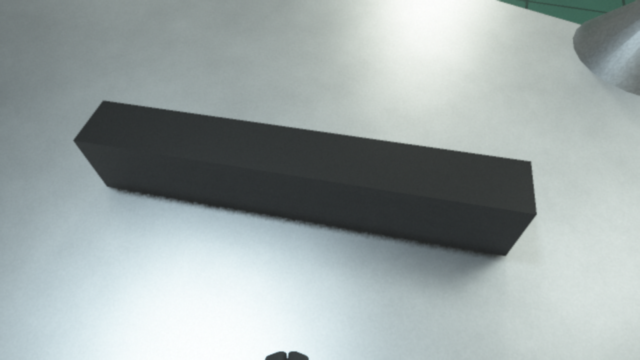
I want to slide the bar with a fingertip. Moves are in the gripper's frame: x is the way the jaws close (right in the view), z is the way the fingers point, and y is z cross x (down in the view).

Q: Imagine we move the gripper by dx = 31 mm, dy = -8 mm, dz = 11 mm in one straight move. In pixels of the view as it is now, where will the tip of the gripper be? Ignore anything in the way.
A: (409, 301)

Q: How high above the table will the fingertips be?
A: 8 mm

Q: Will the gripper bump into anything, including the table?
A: No
